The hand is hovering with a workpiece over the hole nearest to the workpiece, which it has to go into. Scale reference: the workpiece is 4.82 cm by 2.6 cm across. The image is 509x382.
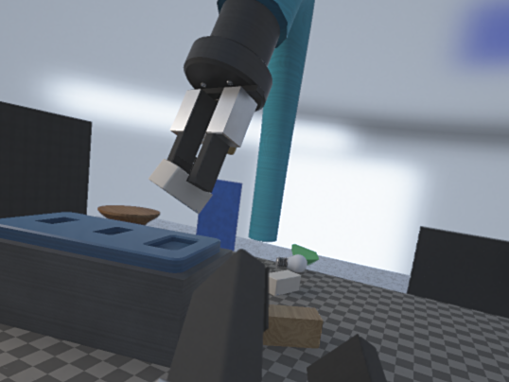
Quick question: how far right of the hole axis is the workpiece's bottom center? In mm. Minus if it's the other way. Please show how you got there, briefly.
Bottom at (174, 197), hole at (173, 241)
Gap along the axis ≈ 40.0 mm
Pushed straight in, it lands at (170, 241)
Its miss has a component of 3.9 px left
Scale that way ≈ 1.16 px/mm
Offset = 3.9 / 1.16 = 3.4 mm
=> -3.4
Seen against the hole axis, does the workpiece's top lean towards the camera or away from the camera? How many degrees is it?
7 degrees away
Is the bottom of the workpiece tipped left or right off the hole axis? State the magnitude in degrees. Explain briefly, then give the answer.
Bottom at (174, 197)
10 mm back along its center line: (181, 188)
If it were straight, that would be at (175, 186)
The difference has a component of 5.9 px right
At about 1.19 px/mm, that's 5.9 / 1.19 = 5.0 mm
Its top leans asin(5.0 / 10) = 30° that way, so its bottom points left
=> 30 degrees left
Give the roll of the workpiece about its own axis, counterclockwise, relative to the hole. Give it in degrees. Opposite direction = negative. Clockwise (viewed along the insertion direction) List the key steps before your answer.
Across its bottom, its midline runs from (155, 183) to (190, 209)
Matched to the hole, that would run from (163, 189) to (183, 204)
So it's rolled about 26° clockwise
=> -26
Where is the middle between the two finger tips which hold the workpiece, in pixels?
(185, 184)
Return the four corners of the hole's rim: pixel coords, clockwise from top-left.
(143, 244), (173, 235), (200, 239), (174, 250)
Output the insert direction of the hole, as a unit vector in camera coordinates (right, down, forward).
[-0.14, 0.98, 0.14]
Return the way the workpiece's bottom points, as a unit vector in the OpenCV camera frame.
[-0.57, 0.82, -0.12]
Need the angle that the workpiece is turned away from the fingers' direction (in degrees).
15
